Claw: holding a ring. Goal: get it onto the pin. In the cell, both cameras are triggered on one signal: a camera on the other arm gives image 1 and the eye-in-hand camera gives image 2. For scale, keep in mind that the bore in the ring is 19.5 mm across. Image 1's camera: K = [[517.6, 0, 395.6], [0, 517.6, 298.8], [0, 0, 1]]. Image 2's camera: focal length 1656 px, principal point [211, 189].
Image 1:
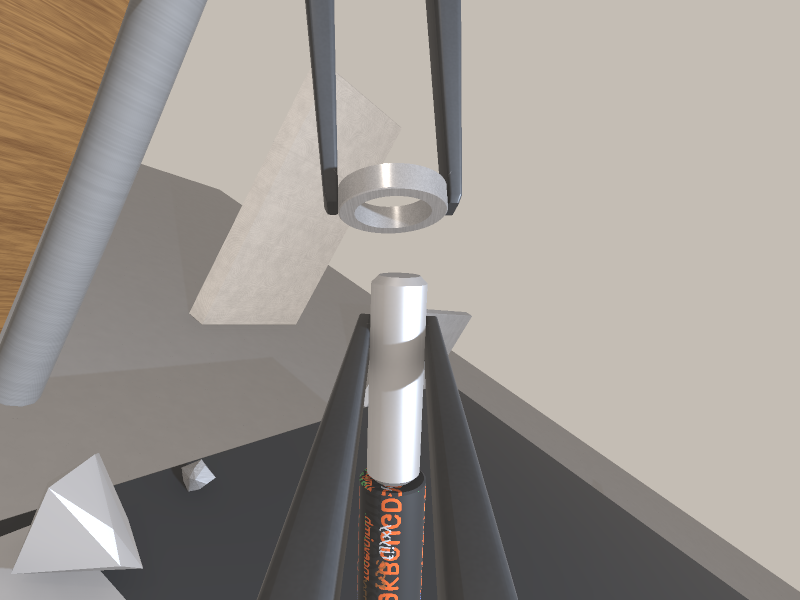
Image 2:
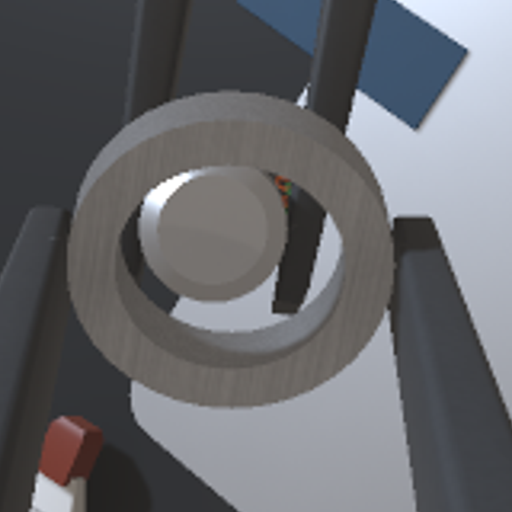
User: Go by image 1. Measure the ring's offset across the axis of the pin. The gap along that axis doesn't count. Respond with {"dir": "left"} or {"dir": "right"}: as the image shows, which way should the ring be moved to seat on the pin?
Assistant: {"dir": "right"}
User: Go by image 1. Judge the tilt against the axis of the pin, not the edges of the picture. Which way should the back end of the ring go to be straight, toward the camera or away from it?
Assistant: Toward the camera, by 24°.
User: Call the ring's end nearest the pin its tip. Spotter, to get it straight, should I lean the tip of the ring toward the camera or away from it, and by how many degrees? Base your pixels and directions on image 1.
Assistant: Away from the camera, 24°
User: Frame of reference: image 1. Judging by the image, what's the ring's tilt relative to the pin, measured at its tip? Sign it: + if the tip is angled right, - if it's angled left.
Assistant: 4°
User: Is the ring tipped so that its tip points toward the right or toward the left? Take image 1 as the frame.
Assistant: Its tip points toward the right.
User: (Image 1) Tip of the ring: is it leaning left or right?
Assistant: Right.
